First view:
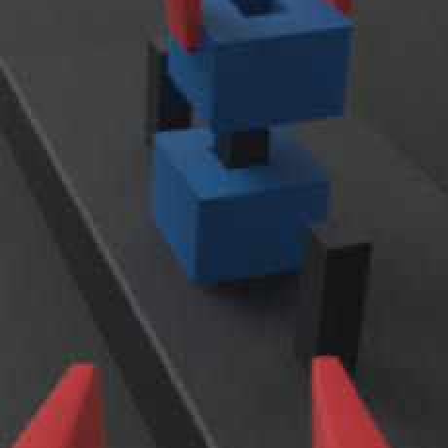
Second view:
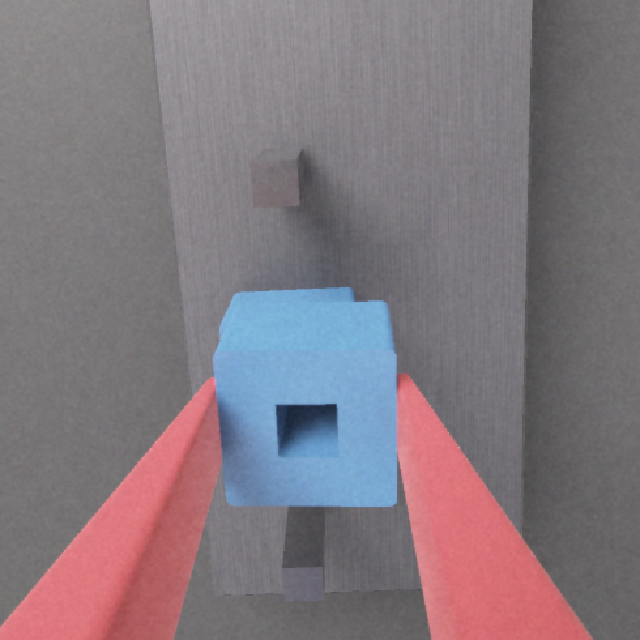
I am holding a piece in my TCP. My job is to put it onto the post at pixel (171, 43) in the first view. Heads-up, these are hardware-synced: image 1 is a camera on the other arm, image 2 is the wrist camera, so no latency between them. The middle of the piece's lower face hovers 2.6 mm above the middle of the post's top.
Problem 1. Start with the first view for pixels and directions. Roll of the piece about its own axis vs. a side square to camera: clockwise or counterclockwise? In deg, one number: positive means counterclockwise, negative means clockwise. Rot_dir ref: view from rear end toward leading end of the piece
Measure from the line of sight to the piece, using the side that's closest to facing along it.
23
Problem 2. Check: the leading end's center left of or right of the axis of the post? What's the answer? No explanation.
right
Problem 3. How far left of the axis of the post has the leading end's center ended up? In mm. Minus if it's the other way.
-17
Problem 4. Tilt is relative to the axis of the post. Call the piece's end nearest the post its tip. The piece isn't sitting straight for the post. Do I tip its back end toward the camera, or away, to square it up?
Away
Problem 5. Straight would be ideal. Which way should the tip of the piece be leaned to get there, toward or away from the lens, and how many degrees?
Toward the lens, 3°
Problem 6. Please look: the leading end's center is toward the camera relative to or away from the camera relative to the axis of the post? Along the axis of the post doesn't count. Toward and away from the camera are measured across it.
toward
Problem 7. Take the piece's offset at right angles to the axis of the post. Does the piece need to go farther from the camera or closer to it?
Farther from the camera, by 29 mm.
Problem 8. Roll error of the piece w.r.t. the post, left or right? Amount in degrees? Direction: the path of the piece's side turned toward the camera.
left, 1 degree
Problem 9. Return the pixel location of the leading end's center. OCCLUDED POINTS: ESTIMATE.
(253, 93)
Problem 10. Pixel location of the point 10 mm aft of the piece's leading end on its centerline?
(256, 46)
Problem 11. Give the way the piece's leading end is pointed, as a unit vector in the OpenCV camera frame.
[-0.04, 0.88, 0.48]
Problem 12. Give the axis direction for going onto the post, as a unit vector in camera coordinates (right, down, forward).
[-0.05, 0.90, 0.43]
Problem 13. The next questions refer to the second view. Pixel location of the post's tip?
(275, 184)
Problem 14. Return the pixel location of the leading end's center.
(314, 371)
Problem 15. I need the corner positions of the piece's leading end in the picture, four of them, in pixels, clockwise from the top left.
(235, 303), (389, 300), (390, 436), (246, 436)
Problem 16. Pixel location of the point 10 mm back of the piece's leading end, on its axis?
(311, 401)
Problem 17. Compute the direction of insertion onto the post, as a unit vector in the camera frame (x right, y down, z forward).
[0.02, -0.23, 0.97]
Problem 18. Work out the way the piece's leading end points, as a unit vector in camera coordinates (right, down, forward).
[0.06, -0.28, 0.96]
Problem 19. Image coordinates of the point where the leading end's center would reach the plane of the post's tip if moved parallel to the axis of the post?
(314, 365)
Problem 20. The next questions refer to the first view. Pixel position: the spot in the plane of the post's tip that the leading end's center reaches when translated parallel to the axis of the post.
(252, 105)
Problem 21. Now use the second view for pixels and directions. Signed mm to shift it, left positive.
12 mm
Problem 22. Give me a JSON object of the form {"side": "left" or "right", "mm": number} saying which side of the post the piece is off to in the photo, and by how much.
{"side": "right", "mm": 12}
